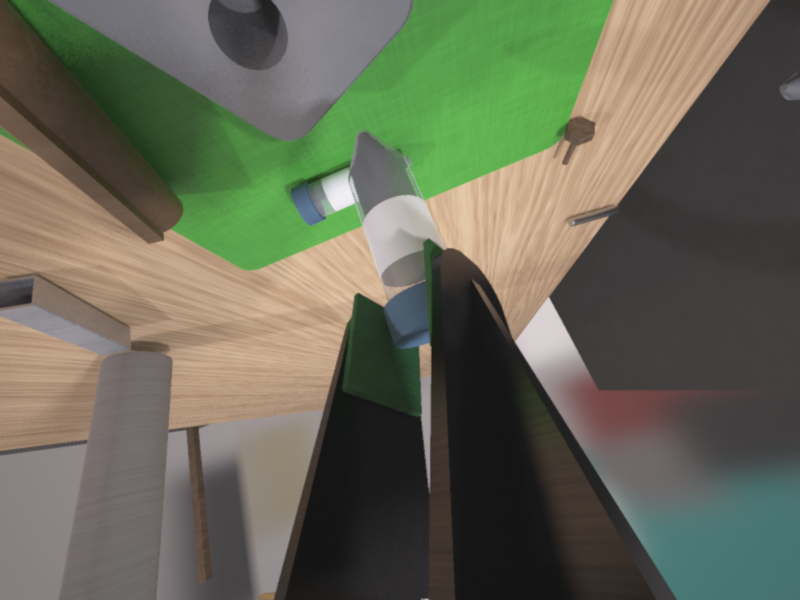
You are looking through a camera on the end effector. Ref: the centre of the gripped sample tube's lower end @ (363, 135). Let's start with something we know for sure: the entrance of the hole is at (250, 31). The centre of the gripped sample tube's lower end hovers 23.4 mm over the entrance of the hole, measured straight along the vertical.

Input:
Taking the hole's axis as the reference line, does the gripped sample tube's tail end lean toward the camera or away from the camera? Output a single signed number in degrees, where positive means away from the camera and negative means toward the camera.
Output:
0
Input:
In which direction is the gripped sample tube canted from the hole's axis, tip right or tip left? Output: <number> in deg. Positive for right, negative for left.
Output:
0
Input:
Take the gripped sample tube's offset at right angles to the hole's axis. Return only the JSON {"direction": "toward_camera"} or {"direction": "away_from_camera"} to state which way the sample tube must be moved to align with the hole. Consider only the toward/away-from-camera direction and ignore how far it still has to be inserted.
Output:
{"direction": "toward_camera"}
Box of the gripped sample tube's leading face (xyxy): [356, 129, 370, 142]
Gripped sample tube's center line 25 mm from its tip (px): (386, 194)
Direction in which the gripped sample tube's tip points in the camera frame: [-0.31, -0.89, 0.33]
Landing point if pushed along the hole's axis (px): (345, 88)
